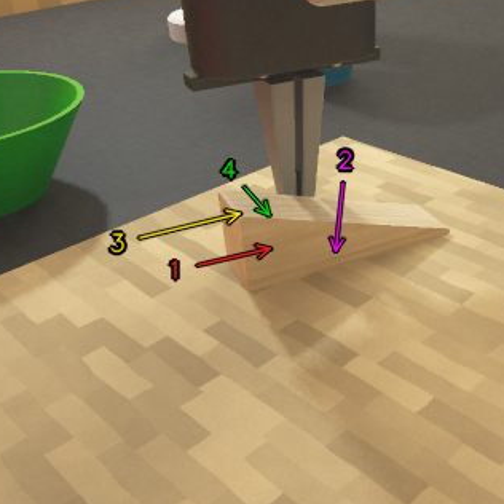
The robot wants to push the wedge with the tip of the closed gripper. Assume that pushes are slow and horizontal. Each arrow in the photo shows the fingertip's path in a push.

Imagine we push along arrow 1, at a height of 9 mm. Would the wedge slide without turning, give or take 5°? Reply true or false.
true
